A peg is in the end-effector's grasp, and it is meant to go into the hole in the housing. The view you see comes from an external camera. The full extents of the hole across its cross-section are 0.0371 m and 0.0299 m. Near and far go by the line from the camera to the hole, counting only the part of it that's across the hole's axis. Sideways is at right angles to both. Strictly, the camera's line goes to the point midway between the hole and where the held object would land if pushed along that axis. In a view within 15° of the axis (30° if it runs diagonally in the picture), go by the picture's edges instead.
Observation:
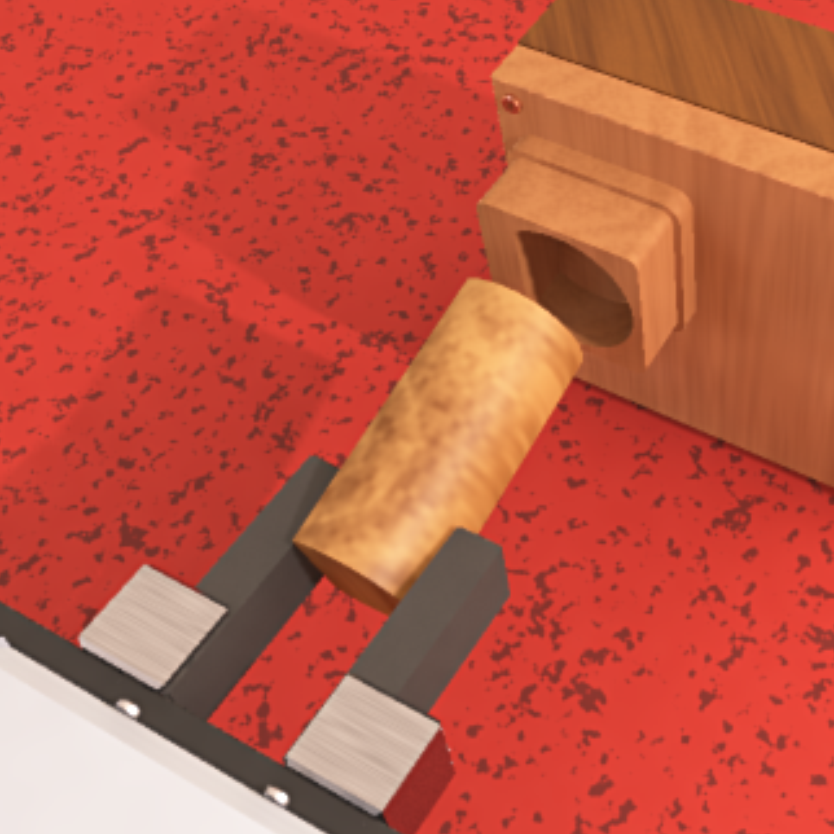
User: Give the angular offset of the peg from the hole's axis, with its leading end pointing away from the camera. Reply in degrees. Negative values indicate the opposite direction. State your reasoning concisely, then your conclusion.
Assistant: If it were straight, the peg would be seen about 62° from end-on
It's seen about 69° from end-on
Its back end leans 69 - 62 = 7° away from the camera, so its leading end points toward the camera
=> -7
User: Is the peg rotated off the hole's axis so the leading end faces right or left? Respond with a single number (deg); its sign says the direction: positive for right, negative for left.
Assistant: -4
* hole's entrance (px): x=563, y=290
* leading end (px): x=517, y=325
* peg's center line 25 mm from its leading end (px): x=459, y=415
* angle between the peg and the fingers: 12 deg
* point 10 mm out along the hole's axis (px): x=540, y=321
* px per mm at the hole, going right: 4.4
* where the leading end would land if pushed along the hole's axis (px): x=549, y=282
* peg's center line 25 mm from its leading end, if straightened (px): x=455, y=407
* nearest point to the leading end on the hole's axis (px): x=531, y=333
